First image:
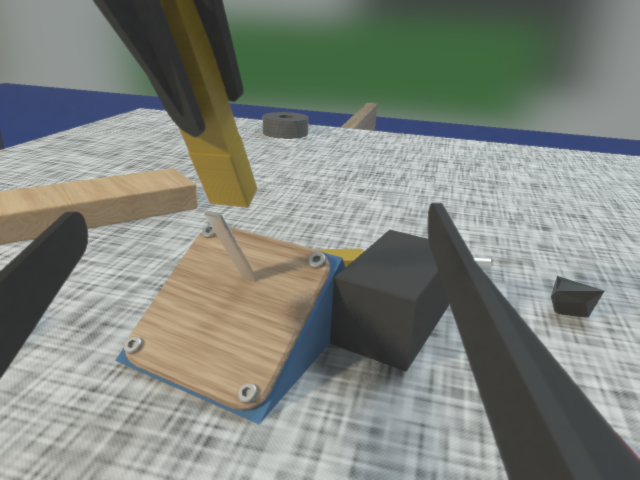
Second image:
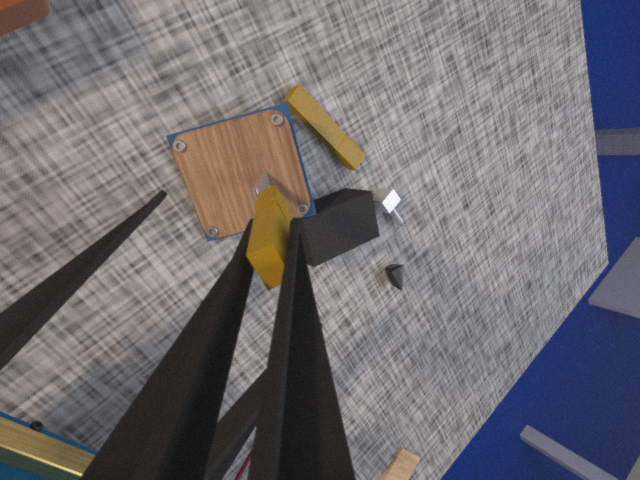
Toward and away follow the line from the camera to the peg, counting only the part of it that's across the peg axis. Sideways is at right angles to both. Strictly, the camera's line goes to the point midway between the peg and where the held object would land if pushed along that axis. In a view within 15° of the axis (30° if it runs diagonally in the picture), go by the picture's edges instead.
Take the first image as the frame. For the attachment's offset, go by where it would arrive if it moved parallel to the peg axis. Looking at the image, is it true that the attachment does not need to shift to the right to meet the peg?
Yes

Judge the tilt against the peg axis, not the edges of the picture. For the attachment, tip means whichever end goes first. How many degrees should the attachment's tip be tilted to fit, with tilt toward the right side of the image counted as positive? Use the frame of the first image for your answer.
5°

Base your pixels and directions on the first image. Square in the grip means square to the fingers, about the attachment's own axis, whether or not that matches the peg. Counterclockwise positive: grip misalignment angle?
+23°

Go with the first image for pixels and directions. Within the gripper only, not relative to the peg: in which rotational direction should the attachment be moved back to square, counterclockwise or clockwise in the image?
Clockwise

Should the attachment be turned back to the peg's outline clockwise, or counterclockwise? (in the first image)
clockwise

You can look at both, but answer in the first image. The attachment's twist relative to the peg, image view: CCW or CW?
CCW
